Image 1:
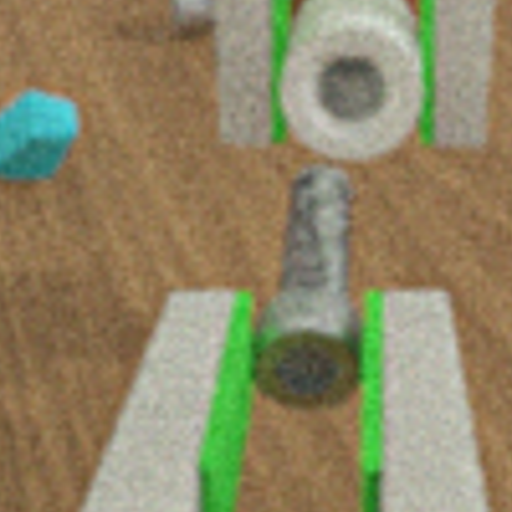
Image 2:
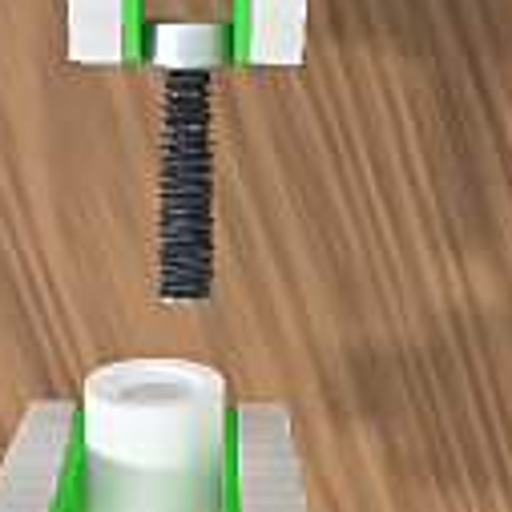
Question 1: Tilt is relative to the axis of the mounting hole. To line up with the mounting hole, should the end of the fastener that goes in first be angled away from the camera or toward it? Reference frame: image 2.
away

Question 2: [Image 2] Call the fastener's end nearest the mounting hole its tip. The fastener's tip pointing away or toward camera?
toward

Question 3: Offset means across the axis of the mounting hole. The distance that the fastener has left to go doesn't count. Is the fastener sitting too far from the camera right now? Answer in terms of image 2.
Yes

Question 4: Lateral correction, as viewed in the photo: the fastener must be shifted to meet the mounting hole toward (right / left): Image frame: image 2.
Left

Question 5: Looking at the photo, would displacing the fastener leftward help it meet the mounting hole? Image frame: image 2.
Yes

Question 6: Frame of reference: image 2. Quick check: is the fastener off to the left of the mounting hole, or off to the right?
It's off to the right.
